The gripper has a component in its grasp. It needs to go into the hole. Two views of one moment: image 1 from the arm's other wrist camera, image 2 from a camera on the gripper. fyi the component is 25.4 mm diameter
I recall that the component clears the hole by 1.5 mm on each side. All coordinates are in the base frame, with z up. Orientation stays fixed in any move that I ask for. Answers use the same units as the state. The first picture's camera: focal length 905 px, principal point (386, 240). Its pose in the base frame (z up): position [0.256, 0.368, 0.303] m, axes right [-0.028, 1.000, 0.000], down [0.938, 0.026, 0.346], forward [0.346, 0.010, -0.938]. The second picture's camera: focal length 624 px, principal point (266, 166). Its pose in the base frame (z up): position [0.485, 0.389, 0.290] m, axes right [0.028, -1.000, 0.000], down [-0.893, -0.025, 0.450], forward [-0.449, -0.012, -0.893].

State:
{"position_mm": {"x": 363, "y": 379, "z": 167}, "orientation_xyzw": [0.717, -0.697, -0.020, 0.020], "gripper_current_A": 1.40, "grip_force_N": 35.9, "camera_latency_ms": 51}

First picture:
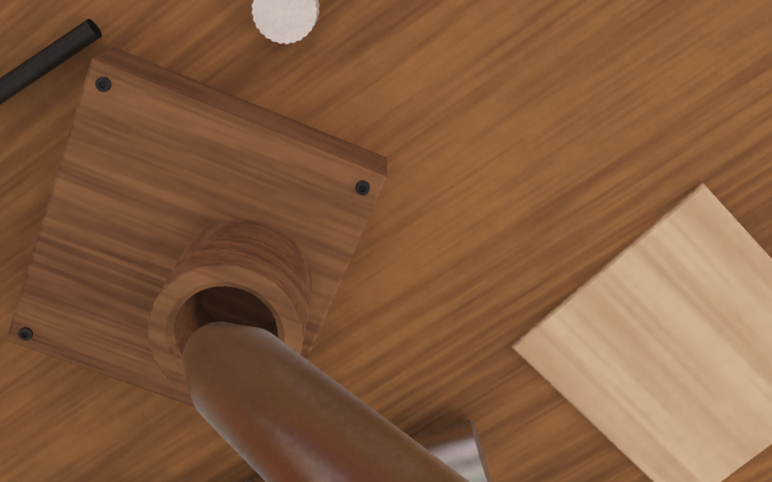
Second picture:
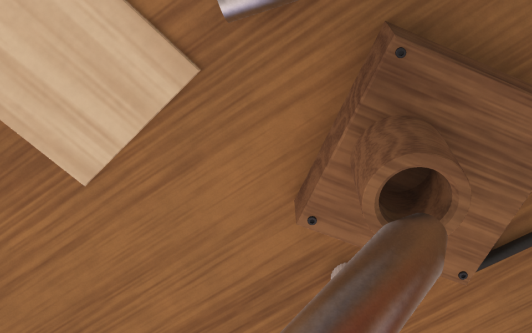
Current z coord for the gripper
167 mm

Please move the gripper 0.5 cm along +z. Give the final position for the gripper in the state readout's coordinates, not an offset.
{"x": 363, "y": 379, "z": 172}

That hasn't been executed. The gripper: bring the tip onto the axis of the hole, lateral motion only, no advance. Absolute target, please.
{"x": 367, "y": 379, "z": 167}
